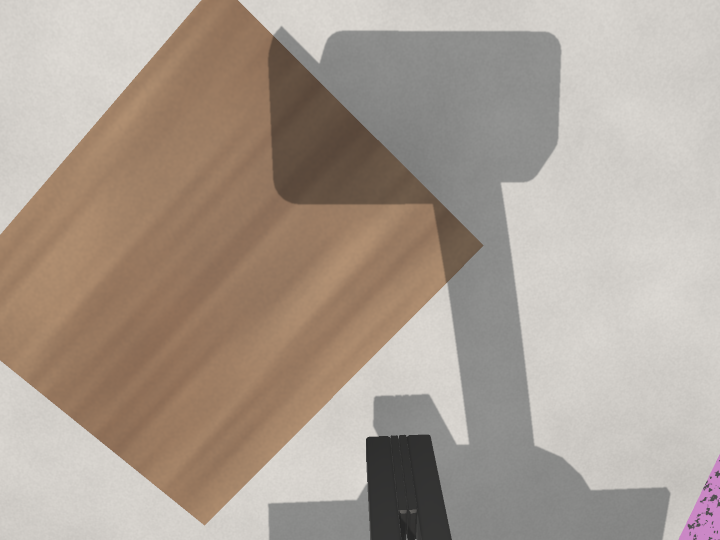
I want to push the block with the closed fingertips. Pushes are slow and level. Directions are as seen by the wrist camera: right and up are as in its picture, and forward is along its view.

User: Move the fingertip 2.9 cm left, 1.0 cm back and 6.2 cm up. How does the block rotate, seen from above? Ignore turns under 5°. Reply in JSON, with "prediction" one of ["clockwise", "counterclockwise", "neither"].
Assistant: {"prediction": "counterclockwise"}
